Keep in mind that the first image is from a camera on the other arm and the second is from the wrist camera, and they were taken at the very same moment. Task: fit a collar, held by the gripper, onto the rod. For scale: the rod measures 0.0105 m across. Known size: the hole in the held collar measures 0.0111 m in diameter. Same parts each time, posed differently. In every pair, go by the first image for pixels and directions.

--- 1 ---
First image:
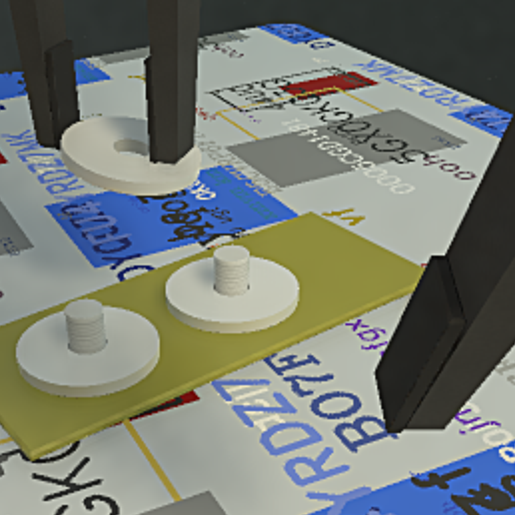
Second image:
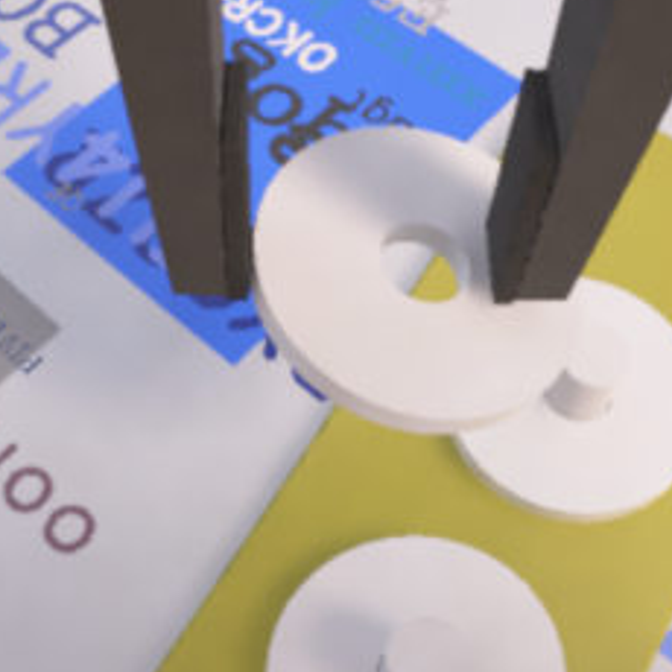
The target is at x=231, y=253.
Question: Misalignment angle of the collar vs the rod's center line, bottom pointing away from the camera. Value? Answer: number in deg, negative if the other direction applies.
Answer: 4
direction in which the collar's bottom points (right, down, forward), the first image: [-0.14, 0.75, 0.64]
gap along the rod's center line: 2.74 cm

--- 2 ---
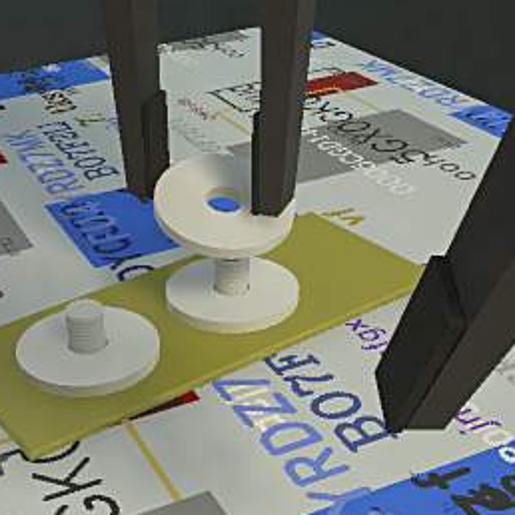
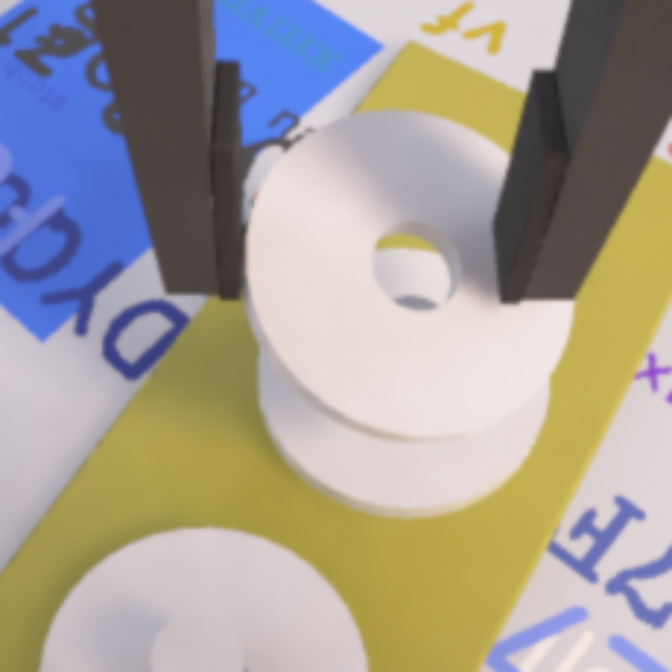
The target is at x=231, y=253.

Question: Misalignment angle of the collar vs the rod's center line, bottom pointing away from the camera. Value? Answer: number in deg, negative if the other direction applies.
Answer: 16
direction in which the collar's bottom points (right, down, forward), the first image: [-0.05, 0.61, 0.79]
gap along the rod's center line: 1.40 cm

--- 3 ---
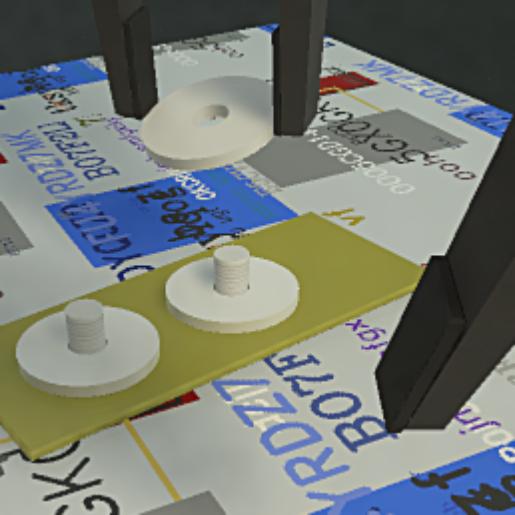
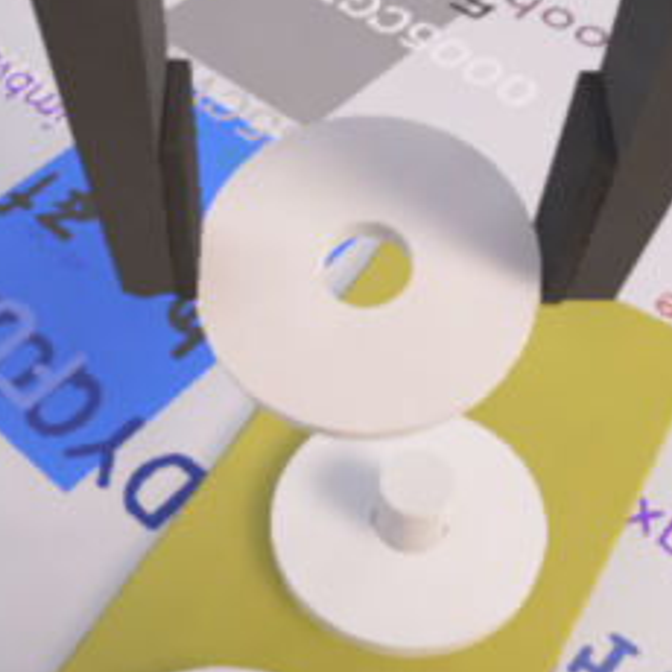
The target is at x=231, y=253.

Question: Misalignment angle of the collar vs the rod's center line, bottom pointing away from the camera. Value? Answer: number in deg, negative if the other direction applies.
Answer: 12
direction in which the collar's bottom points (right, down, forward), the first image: [0.26, 0.66, 0.71]
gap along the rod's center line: 3.47 cm
